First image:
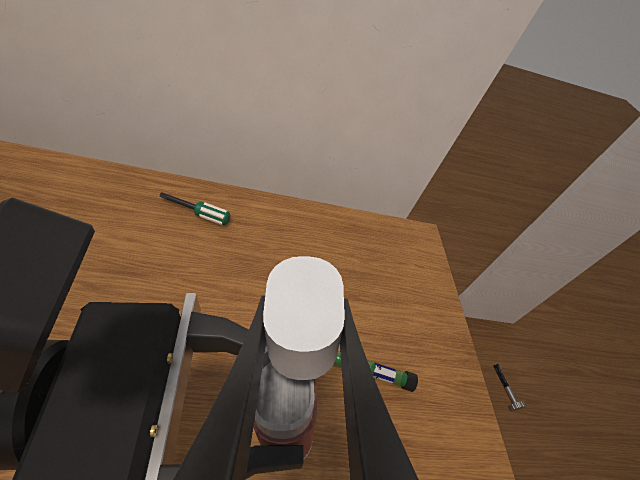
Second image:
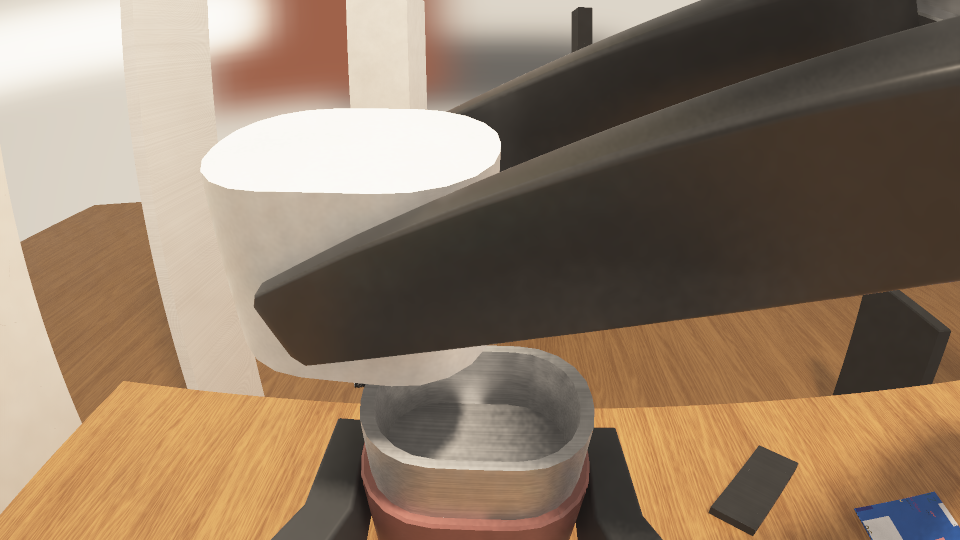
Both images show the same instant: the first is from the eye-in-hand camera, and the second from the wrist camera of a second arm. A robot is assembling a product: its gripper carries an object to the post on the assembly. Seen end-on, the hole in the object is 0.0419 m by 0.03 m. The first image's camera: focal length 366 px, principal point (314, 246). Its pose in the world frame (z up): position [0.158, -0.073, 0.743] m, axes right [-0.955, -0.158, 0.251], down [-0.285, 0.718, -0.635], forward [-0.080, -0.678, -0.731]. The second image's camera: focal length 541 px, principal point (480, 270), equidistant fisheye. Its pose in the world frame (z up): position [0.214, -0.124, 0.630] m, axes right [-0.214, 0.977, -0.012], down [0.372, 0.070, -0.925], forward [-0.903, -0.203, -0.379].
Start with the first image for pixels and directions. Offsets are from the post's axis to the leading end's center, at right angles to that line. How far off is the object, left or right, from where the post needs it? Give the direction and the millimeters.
10.0 mm right
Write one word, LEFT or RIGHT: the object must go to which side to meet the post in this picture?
LEFT
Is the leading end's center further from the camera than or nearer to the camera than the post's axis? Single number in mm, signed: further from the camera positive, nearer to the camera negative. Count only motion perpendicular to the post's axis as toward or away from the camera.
19.8
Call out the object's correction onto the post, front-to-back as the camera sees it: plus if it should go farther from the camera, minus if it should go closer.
-19.8 mm
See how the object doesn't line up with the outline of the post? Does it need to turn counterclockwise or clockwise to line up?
counterclockwise
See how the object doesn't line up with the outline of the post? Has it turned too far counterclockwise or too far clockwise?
clockwise
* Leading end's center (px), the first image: (303, 333)
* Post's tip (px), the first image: (283, 383)
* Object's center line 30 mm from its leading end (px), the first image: (304, 302)
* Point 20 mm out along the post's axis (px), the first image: (281, 368)
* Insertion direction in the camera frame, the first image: [-0.04, 0.62, 0.79]
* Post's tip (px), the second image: (477, 401)
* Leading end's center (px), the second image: (366, 317)
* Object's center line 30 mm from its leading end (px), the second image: (349, 158)
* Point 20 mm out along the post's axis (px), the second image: (480, 312)
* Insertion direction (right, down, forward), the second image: [-0.03, 0.82, 0.57]
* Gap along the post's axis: 10.2 mm
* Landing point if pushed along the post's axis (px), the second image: (372, 358)
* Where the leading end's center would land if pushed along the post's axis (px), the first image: (303, 342)
